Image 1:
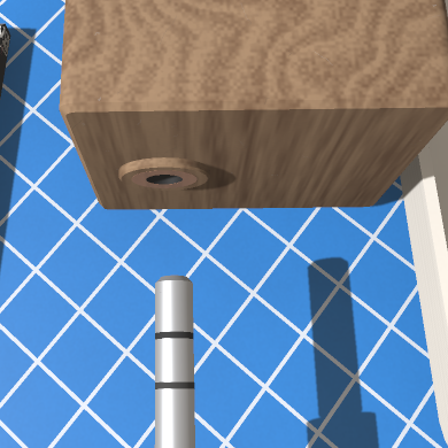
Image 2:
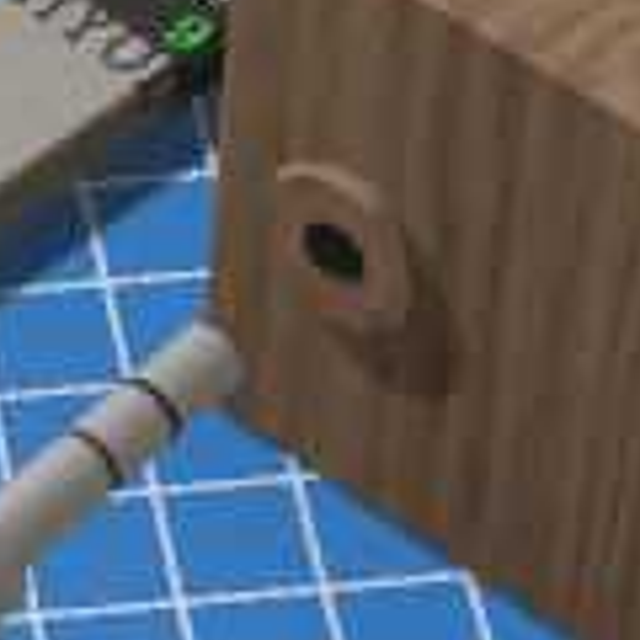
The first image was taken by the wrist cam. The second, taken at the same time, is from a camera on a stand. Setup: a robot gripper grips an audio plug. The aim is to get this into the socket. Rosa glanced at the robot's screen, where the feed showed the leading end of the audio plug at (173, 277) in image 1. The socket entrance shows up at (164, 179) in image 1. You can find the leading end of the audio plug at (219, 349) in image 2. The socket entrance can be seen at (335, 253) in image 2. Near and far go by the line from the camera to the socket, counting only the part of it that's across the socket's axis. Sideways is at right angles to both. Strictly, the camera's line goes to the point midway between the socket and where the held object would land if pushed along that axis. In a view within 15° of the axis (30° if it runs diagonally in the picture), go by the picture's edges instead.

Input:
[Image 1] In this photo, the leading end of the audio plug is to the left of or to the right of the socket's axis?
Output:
Right
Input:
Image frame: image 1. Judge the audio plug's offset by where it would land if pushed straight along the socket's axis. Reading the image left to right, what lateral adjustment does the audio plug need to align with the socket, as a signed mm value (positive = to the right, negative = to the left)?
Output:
-2 mm
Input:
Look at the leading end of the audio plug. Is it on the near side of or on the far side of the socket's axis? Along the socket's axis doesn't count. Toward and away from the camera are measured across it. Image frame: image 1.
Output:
Near side
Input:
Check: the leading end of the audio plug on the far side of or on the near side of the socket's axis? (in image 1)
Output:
Near side
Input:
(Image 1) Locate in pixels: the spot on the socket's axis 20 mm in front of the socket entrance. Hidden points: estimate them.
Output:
(164, 292)
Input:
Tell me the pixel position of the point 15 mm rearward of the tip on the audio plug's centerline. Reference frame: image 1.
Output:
(174, 372)
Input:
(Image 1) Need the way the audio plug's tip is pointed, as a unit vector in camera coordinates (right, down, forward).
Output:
[-0.01, -0.91, 0.42]
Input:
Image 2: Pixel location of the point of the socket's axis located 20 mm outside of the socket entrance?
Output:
(186, 382)
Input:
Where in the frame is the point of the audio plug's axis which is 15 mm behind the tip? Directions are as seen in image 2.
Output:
(102, 450)
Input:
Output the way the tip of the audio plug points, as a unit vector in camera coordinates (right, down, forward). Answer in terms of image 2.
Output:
[0.69, -0.52, 0.50]
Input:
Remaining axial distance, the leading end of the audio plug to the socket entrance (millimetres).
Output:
18 mm
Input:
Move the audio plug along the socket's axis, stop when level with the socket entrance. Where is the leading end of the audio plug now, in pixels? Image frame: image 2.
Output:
(354, 232)
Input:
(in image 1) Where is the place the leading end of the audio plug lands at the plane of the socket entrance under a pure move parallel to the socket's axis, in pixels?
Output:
(173, 173)
